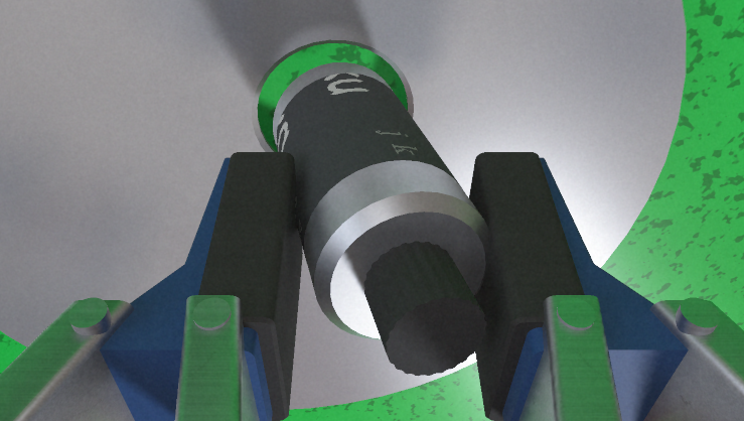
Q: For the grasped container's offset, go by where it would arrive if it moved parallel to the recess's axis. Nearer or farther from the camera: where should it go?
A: farther
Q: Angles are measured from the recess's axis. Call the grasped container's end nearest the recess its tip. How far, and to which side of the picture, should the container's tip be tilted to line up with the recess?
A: 8° to the right
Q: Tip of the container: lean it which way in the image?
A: Right
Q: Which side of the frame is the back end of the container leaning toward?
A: Right
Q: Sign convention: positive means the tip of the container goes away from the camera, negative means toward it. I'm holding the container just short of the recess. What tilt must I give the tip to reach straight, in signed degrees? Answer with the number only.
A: -5
